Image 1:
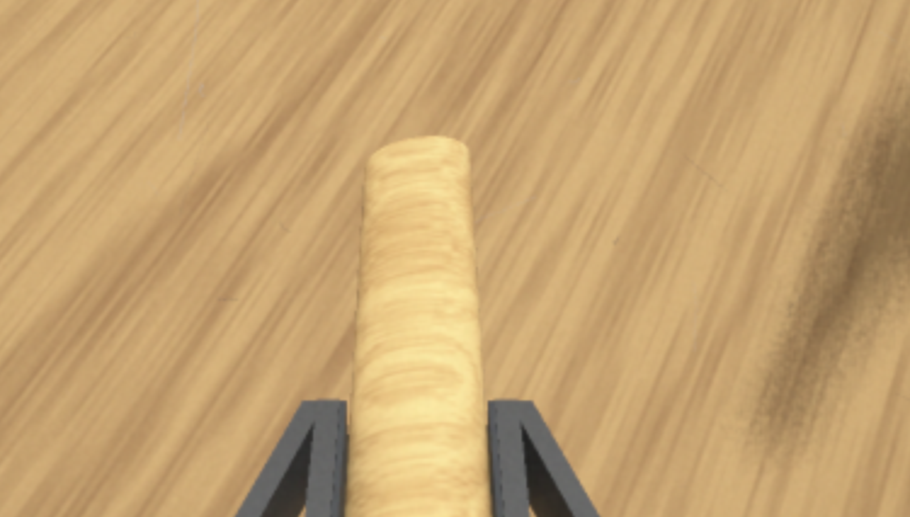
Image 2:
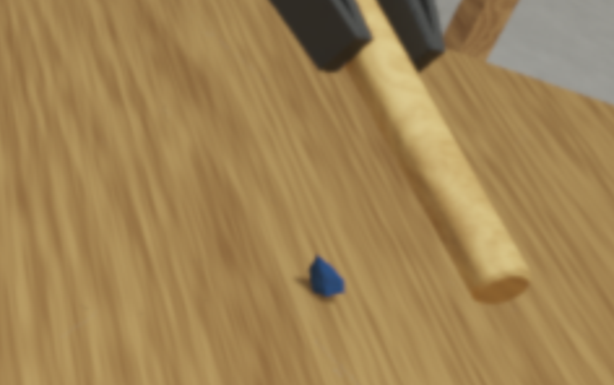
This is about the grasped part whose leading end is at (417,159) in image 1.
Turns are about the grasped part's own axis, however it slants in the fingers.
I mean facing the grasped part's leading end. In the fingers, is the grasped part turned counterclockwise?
No

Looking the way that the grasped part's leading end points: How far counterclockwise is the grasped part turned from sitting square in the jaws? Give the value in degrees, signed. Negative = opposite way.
15
